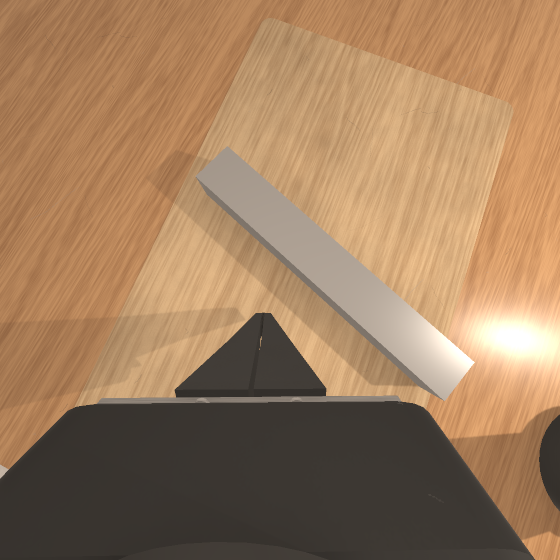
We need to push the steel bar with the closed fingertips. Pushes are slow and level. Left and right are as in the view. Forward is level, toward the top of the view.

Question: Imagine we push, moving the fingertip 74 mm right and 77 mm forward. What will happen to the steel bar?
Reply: It slides, and turns clockwise by about 30° (seen from above).

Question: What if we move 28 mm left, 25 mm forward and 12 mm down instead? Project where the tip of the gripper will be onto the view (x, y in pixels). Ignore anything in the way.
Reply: [230, 285]

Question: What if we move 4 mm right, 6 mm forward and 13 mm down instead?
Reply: [269, 309]
